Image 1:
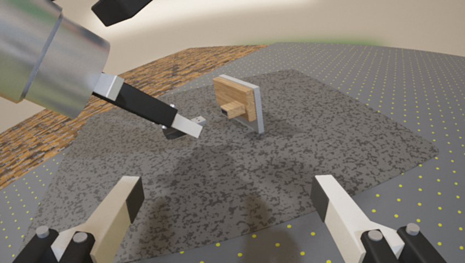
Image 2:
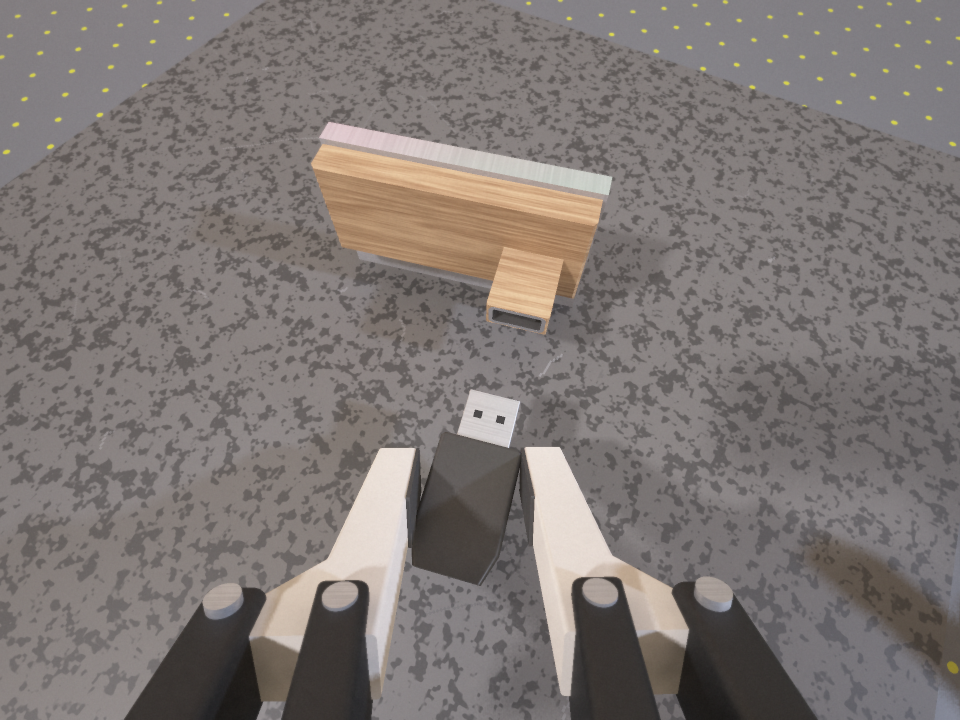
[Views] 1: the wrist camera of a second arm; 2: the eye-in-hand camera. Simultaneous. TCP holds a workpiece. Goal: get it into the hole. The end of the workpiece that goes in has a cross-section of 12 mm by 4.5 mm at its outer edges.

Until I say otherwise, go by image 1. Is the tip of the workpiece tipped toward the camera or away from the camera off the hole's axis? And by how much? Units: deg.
Toward, 0.1°
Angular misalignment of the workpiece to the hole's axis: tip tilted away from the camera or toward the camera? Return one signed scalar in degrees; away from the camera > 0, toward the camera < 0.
-0.1
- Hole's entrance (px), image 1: x=224, y=112
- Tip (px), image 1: x=203, y=119
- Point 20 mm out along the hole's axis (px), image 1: x=206, y=119
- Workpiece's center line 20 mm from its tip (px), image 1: x=184, y=126
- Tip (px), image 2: x=495, y=398
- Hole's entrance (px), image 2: x=516, y=320
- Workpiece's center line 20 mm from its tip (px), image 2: x=472, y=480
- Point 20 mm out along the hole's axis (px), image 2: x=497, y=389
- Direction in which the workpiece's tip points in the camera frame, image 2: [0.26, -0.86, 0.43]
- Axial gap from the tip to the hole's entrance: 22 mm
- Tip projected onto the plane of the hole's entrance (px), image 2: x=516, y=319
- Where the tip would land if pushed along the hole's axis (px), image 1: x=224, y=112
